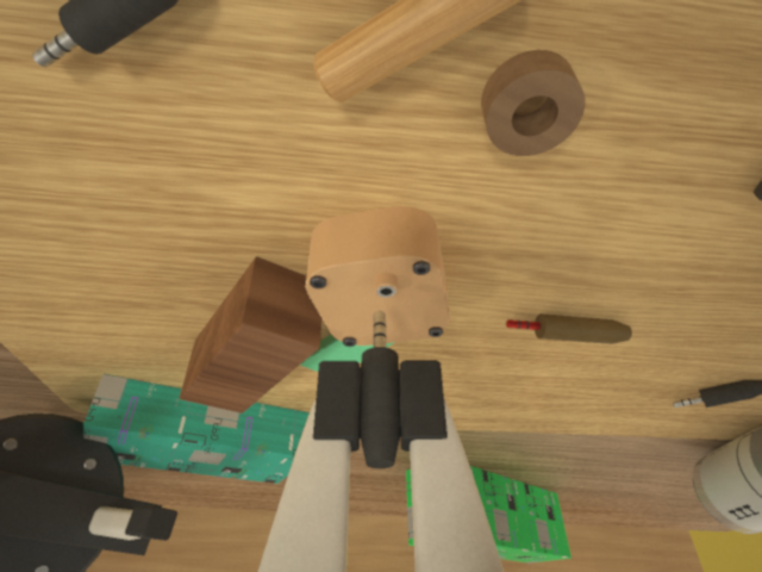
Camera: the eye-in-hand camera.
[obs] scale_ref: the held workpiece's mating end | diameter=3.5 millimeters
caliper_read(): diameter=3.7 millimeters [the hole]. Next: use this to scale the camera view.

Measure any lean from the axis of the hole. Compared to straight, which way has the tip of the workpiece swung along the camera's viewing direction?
Away from the camera

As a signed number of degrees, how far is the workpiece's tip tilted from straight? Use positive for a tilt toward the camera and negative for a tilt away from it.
-2.1°

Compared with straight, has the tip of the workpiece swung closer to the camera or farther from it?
farther

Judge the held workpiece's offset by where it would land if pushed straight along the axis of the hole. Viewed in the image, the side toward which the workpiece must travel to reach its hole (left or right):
Right

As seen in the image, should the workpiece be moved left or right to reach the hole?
Right
